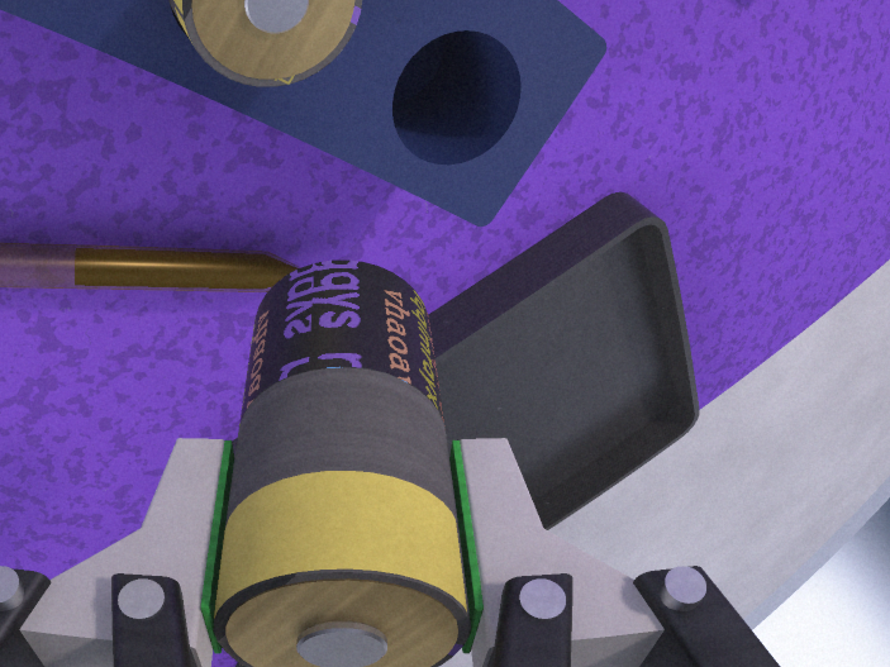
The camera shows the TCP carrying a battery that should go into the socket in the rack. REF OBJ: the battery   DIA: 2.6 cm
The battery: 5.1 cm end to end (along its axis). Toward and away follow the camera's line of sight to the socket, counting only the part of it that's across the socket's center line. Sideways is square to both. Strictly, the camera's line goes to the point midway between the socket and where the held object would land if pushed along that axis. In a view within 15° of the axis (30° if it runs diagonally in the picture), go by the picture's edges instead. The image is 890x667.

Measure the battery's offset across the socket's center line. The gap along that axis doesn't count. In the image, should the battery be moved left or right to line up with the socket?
Right
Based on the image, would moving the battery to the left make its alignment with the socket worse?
Yes
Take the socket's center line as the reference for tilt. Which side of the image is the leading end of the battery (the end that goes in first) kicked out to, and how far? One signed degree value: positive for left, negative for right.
-15°
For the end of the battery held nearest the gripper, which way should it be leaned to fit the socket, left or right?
right
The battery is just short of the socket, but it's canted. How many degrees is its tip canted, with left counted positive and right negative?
-15°
